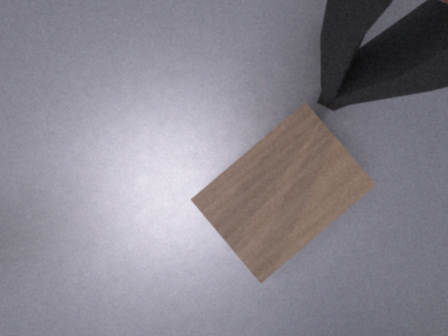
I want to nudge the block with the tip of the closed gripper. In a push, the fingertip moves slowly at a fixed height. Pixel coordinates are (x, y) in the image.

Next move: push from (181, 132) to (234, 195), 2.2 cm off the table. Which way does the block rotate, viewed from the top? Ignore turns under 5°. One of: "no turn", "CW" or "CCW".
CCW
